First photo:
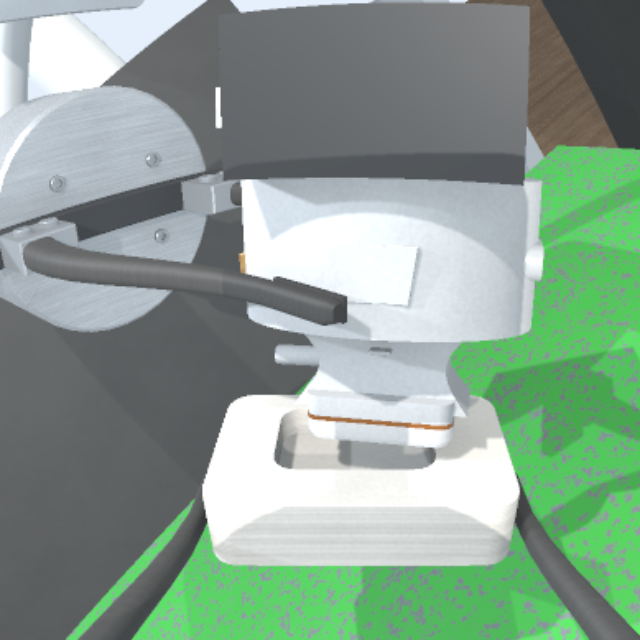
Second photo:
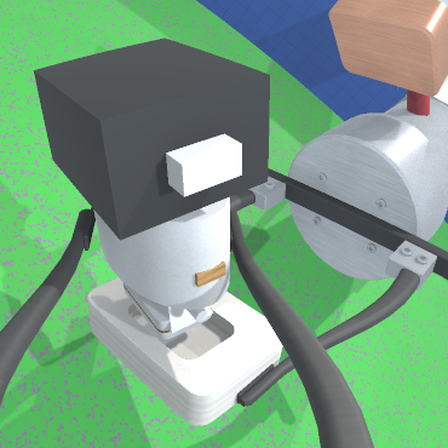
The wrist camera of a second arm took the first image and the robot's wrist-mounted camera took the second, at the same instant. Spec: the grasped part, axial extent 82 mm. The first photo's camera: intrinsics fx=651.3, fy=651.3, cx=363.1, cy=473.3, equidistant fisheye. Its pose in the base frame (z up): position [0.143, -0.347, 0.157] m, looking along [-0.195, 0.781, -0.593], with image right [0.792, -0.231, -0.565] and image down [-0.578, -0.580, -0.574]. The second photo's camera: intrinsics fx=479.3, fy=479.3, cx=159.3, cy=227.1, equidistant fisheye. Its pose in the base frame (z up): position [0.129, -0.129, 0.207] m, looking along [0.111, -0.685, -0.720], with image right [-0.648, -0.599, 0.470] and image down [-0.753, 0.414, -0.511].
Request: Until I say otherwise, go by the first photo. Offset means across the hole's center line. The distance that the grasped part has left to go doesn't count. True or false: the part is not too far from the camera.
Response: False
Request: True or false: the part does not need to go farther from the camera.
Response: True
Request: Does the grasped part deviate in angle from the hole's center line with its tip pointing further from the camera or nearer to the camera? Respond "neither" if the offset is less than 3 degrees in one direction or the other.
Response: nearer
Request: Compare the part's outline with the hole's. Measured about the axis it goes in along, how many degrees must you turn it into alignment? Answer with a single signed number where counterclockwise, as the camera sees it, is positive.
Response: +11 degrees
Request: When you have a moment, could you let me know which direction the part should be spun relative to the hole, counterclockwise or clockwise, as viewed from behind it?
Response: Counterclockwise
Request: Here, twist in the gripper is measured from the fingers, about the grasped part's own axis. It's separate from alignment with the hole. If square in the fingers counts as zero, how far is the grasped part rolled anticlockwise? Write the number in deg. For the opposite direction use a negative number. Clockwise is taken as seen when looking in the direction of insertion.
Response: 29
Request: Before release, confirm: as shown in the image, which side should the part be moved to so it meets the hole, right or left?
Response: Left
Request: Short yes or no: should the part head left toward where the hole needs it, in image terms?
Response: Yes
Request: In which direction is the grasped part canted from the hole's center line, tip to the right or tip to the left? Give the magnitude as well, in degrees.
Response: 0 degrees
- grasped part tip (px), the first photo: (384, 423)
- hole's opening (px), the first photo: (355, 436)
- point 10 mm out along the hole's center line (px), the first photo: (354, 396)
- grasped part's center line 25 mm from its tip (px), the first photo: (386, 311)
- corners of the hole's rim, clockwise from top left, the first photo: (283, 408), (428, 408), (438, 469), (271, 469)
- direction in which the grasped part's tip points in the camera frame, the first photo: [0.00, 0.87, 0.49]
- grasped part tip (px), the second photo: (166, 304)
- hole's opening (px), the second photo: (180, 319)
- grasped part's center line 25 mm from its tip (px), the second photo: (160, 248)
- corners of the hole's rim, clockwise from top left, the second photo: (122, 308), (173, 282), (240, 329), (187, 364)
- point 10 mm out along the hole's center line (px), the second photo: (181, 297)
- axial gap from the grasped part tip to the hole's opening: 3 mm
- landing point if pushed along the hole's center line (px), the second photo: (166, 310)
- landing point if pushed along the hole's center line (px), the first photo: (384, 435)
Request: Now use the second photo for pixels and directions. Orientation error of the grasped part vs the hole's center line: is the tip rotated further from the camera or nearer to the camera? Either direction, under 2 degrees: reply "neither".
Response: further
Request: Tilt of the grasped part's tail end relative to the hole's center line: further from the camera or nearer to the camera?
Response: nearer
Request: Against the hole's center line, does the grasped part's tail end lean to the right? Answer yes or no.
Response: no
